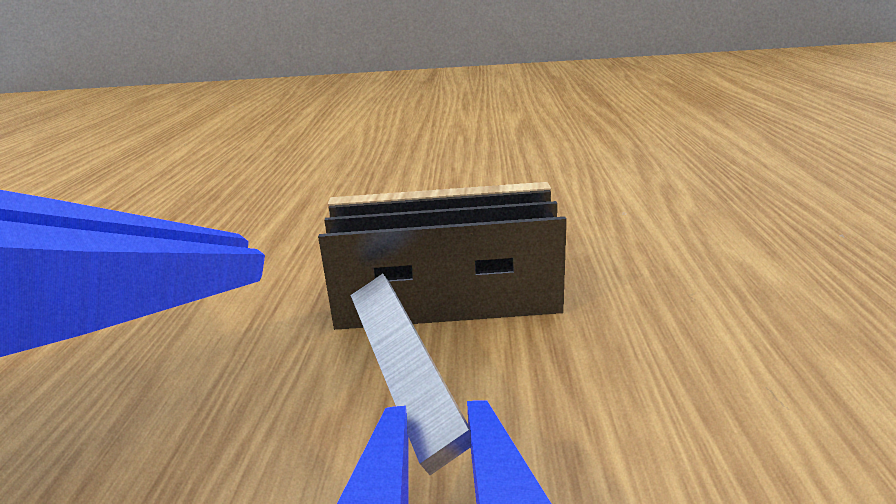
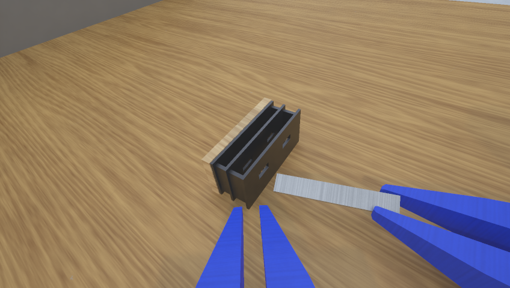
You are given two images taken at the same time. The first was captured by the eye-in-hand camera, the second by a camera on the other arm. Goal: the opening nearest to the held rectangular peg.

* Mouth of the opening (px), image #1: [393, 273]
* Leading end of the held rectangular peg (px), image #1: [370, 289]
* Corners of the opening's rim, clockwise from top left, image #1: [373, 268], [411, 265], [412, 279], [375, 281]
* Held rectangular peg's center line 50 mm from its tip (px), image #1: [412, 376]
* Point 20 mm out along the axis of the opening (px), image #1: [390, 302]
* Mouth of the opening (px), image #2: [264, 170]
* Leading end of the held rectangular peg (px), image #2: [275, 182]
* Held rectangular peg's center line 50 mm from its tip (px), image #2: [349, 197]
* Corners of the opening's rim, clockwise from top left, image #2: [268, 162], [268, 166], [259, 178], [259, 174]
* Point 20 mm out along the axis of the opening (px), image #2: [287, 181]
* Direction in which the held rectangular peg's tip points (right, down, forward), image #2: [-0.95, -0.15, 0.27]
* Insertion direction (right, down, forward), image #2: [-0.83, -0.34, 0.45]
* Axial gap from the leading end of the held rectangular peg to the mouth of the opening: 1.41 cm
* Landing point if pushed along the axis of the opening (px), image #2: [259, 174]
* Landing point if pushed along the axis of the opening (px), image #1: [373, 269]

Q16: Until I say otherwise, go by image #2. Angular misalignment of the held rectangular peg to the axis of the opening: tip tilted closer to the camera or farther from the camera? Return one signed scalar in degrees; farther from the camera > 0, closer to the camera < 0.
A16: -9

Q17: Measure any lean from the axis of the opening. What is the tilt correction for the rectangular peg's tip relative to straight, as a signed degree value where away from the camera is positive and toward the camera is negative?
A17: +9°

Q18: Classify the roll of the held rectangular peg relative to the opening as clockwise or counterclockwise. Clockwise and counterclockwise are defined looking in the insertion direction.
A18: Counterclockwise

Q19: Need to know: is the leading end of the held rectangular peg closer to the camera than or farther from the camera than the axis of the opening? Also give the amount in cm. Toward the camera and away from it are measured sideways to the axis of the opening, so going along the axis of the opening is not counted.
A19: Closer, 0.54 cm

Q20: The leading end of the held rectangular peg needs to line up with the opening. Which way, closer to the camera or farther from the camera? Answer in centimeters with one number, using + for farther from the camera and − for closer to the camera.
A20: 0.54

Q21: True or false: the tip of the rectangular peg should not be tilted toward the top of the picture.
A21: False

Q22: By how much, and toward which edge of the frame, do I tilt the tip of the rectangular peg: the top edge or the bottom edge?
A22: 14° toward the top edge

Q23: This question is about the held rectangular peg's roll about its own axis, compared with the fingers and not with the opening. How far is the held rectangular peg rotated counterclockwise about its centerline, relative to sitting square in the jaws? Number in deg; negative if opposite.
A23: 25
